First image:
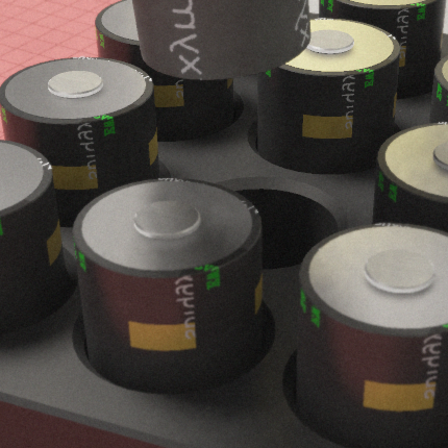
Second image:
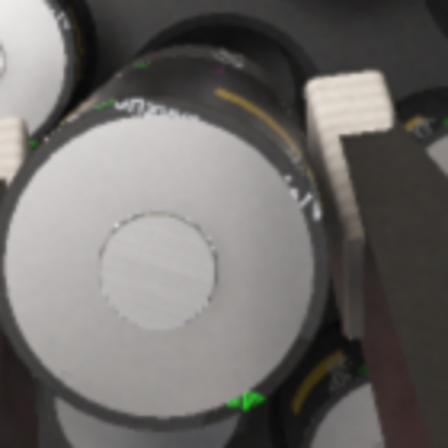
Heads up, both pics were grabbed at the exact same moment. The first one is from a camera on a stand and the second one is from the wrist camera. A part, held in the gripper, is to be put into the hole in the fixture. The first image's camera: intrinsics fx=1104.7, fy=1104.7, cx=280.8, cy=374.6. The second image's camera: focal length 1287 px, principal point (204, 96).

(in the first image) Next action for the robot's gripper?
Swing the part's tail end 5.2 degrees right, pivoting on its leading end. Move the part 6.3 mm right. Then slide it straight in.
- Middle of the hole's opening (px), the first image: (259, 220)
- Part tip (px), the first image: (226, 44)
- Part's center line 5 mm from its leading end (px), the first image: (223, 19)
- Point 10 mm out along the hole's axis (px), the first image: (259, 179)
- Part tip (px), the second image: (193, 160)
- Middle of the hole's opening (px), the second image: (221, 122)
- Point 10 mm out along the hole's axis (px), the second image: (225, 130)
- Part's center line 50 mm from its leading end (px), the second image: (167, 241)
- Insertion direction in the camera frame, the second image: [-0.04, -0.11, 0.99]
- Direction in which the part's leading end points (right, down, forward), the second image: [0.05, -0.12, 0.99]
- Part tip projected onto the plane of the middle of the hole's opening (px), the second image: (185, 124)
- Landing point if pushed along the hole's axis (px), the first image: (230, 219)

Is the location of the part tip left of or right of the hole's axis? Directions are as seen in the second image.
Left

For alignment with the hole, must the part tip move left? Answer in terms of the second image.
No
